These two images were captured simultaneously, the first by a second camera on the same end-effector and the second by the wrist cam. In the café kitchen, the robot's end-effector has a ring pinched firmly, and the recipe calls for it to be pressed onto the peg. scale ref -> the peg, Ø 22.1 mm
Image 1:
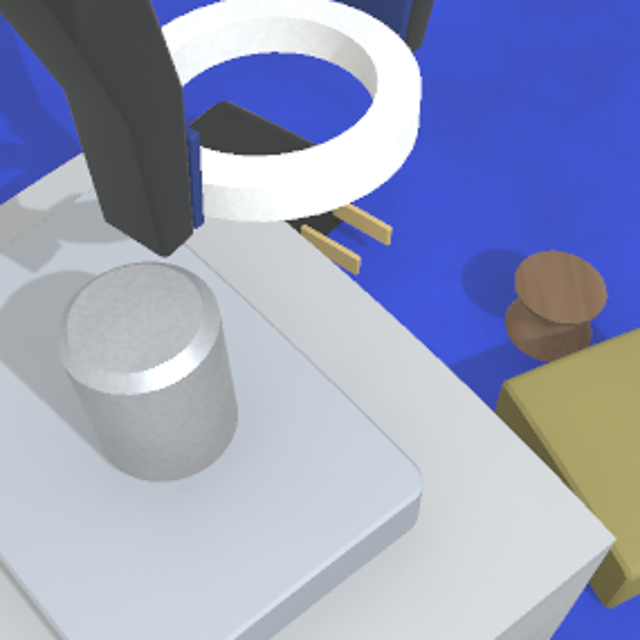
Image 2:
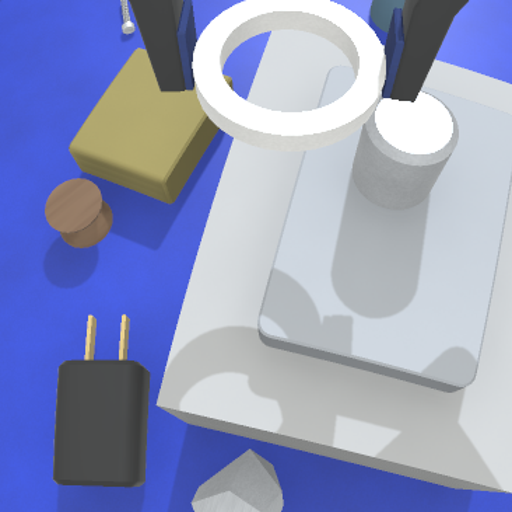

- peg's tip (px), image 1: [134, 316]
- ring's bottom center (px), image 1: [269, 116]
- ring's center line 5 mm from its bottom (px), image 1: [266, 90]
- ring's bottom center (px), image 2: [288, 76]
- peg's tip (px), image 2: [414, 121]
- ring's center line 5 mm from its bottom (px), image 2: [289, 62]
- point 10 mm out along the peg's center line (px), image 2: [423, 98]
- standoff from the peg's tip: 14 mm
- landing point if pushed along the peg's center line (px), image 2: [287, 111]
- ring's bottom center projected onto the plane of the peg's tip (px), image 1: [275, 186]

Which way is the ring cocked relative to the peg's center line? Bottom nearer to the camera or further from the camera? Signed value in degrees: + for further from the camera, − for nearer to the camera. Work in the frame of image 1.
1

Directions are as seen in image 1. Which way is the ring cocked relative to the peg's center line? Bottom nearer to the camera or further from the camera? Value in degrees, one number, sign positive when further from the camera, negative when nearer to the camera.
1

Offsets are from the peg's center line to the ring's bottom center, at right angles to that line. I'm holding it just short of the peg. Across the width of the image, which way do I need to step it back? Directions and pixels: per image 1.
To the left.

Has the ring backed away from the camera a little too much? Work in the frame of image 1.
Yes

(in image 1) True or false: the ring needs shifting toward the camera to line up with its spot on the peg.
True

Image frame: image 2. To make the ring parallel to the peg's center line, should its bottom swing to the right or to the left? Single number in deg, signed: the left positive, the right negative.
-1

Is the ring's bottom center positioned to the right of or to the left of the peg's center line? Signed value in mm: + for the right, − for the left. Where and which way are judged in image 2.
-28
